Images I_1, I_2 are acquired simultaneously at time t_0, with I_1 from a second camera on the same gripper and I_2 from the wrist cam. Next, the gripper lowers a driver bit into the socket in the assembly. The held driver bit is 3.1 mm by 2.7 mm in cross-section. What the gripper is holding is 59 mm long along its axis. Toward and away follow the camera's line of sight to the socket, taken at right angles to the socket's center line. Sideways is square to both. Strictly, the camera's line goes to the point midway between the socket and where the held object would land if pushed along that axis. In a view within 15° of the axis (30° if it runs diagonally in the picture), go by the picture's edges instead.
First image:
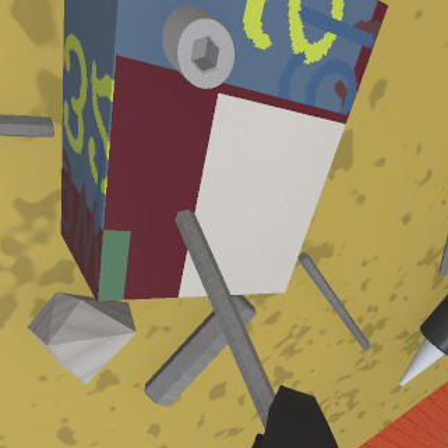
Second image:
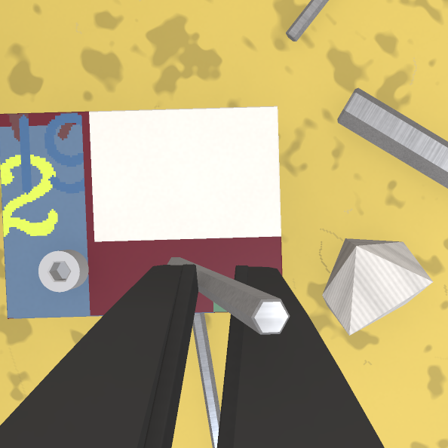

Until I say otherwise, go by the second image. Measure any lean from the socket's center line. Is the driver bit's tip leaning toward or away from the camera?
It's leaning away from the camera.

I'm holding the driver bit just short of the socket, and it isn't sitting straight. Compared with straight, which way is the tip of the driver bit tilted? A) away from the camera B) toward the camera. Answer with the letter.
A

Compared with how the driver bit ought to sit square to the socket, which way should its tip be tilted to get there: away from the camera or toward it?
Toward it

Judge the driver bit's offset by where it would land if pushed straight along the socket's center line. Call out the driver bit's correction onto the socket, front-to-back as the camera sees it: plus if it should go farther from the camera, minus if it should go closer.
+20.3 mm

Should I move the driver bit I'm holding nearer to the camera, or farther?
I should move it farther.
